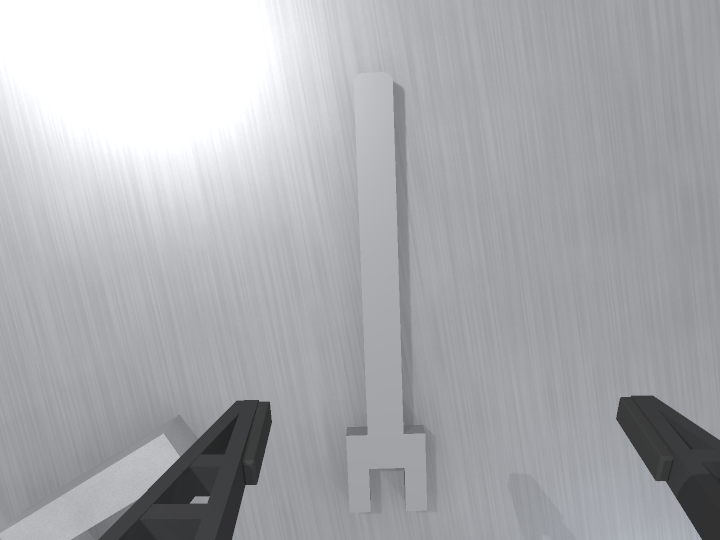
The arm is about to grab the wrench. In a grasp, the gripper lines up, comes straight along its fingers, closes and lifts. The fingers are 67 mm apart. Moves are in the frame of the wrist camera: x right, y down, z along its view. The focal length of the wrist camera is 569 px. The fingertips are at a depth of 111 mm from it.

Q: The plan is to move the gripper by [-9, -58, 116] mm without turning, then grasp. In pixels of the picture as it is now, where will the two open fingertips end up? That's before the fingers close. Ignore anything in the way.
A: [293, 194] and [462, 191]

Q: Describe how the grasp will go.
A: It's held firmly, and lifts cleanly.
